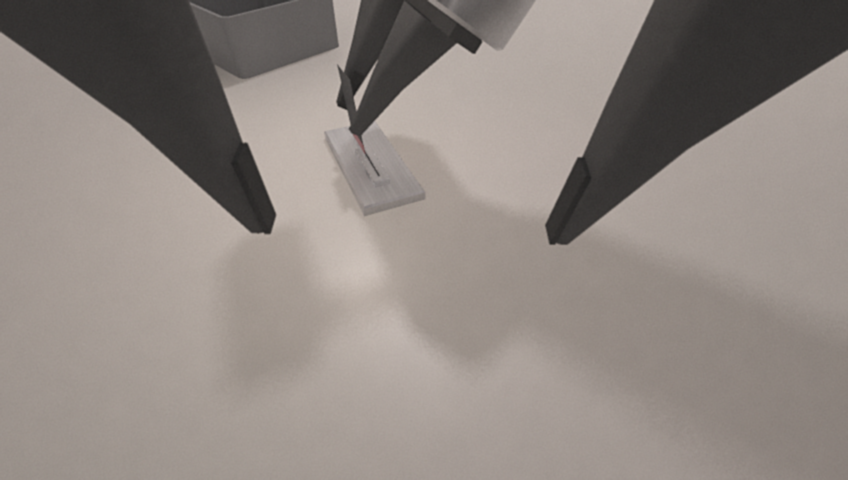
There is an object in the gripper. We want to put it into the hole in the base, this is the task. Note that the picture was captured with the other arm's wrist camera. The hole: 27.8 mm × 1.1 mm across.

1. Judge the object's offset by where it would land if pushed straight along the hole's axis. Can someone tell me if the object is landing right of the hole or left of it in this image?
It's landing left of it.
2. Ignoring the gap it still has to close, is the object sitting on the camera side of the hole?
No
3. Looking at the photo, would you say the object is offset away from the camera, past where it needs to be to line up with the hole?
Yes
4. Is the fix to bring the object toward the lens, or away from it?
Toward the lens, 13 mm.
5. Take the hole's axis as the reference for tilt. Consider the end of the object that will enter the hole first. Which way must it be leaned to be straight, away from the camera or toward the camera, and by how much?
Away from the camera, 3°
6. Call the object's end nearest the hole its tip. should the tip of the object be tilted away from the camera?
yes
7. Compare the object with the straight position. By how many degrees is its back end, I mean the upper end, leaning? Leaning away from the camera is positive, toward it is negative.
+3°
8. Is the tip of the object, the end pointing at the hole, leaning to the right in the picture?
Yes
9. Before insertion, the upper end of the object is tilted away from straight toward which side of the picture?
Left
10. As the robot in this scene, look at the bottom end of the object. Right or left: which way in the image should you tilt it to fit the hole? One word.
left
